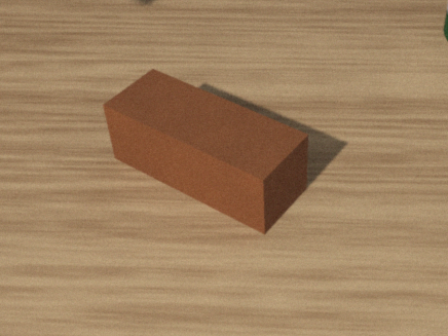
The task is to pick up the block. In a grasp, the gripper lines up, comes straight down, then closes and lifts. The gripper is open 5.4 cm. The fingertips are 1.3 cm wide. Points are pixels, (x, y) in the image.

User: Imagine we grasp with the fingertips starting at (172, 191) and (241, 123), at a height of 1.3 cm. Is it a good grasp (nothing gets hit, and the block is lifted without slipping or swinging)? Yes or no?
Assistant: Yes
